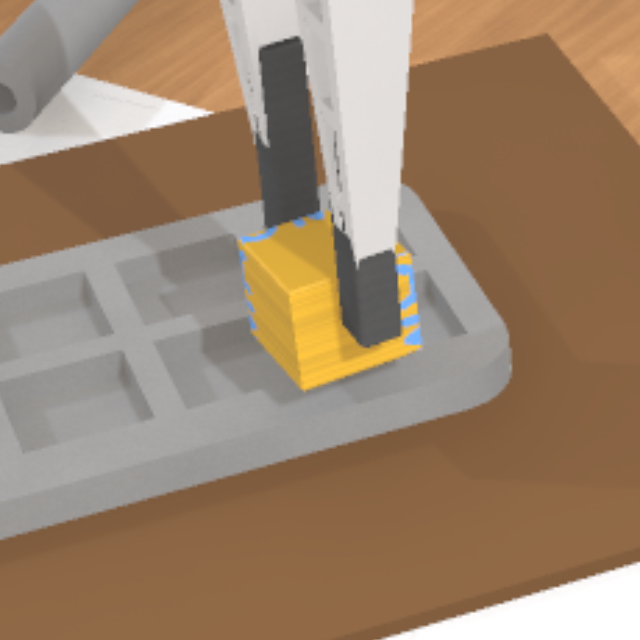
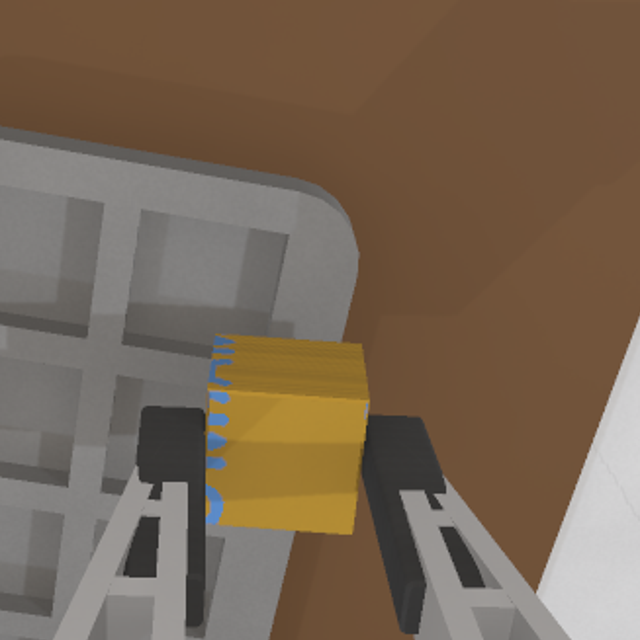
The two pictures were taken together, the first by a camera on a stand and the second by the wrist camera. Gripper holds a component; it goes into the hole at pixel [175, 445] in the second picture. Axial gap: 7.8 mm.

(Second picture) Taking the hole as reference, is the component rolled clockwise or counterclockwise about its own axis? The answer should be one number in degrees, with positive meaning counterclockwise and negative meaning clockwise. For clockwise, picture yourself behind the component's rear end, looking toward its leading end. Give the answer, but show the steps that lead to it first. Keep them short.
Across its leading end, its midline runs from [215, 397] to [350, 406]
Matched to the hole, that would run from [215, 389] to [349, 413]
So it's rolled about 7° counterclockwise
So: 7

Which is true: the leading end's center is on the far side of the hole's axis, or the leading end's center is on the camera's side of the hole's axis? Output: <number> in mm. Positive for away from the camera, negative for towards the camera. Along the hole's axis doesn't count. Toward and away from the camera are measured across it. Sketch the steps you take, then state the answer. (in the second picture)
The second picture: leading end at [282, 401], hole at [175, 445]
The first picture: leading end at [336, 343], hole at [232, 358]
Let g be the gap along the axis, d the offset away from the second picture's camera, and s the offset to the right in the second picture
s ≈ 17.6 mm
In the second picture it looks -8.7 mm out along the axis: 0.5 g + 0.86 d - 0.08 s = -8.7
In the first picture it looks -0.1 mm out along the axis: 0.83 g - 0.2 d - 0.52 s = -0.1
Solving: g = 7.8 mm, d = -13.0 mm
So: -13.0

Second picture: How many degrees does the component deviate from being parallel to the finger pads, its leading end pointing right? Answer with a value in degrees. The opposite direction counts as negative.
4

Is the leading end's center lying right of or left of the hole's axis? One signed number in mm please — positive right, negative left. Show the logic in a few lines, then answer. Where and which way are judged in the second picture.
Leading end at [282, 401], hole at [175, 445]
Gap along the axis ≈ 7.8 mm
Pushed straight in, it lands at [281, 380]
Its miss has a component of 104.1 px right
Scale that way ≈ 5.93 px/mm
Offset = 104.1 / 5.93 = 17.6 mm
So: 17.6
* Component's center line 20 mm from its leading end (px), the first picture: [323, 245]
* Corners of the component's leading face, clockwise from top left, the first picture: [255, 335], [367, 297], [419, 351], [304, 391]
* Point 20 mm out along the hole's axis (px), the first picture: [219, 264]
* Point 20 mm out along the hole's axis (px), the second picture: [169, 509]
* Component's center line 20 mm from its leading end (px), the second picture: [282, 465]
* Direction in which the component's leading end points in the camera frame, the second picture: [0.04, -0.46, 0.89]
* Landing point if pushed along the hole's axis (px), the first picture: [340, 380]
